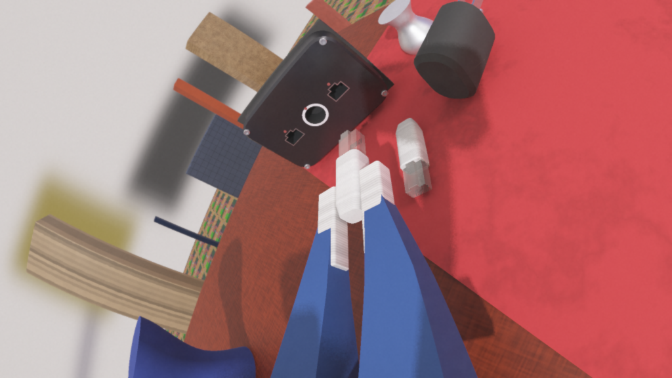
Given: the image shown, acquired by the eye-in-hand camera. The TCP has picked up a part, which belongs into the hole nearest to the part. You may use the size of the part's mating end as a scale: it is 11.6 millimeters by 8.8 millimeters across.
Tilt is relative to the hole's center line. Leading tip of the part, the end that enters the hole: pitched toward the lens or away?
Toward the lens
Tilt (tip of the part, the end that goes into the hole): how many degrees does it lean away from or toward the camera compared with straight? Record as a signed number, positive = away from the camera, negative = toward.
-6°
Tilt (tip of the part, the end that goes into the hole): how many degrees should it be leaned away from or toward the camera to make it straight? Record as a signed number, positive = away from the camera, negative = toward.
6°
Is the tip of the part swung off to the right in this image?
Yes.
